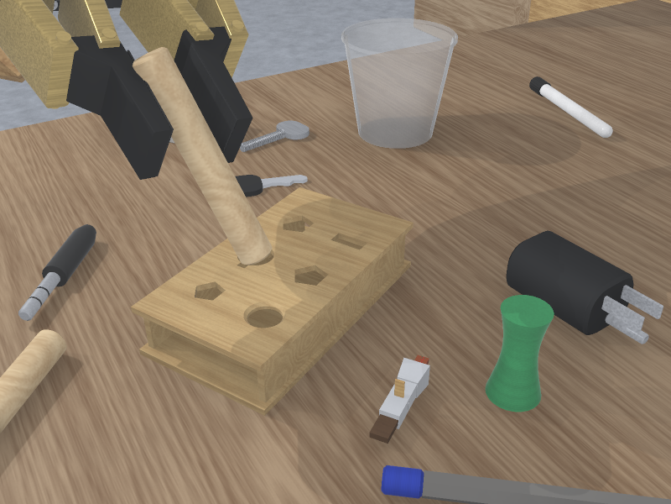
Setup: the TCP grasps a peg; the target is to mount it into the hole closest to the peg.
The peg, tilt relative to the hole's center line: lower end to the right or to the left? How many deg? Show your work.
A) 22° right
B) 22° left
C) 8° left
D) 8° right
Lower end at x=257, y=256
50 mm back along its center line: x=194, y=139
If it were straight, that would be at x=248, y=133
The difference has a component of 55.5 px to the left
At about 2.95 px/mm, that's 55.5 / 2.95 = 18.8 mm
Its tail end leans asin(18.8 / 50) = 22° that way, so its lower end points to the right
Answer: A
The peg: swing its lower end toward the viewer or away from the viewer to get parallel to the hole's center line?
Away
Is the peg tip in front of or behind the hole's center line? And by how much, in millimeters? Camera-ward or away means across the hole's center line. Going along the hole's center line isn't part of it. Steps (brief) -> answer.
Lower end at x=257, y=256, hole at x=264, y=314
Gap along the axis ≈ 26.1 mm
Pushed straight in, it lands at x=261, y=311
Its miss has a component of 3.0 px away from the viewer
Scale that way ≈ 1.57 px/mm
Offset = 3.0 / 1.57 = 1.9 mm
Answer: Behind, 1.9 mm
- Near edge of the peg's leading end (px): x=257, y=262
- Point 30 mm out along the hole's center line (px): x=260, y=250
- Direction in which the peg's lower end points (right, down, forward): [0.40, 0.82, 0.42]
